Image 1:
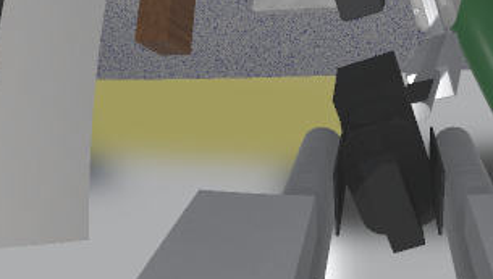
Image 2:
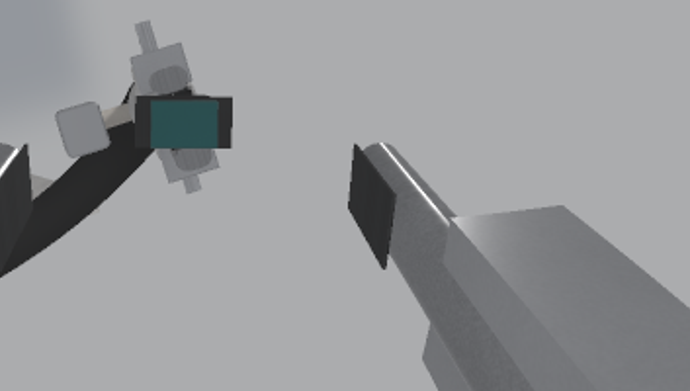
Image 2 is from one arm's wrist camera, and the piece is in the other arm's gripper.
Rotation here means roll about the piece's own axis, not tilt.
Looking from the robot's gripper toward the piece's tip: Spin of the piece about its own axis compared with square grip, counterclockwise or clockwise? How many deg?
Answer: Counterclockwise, 17.8 deg
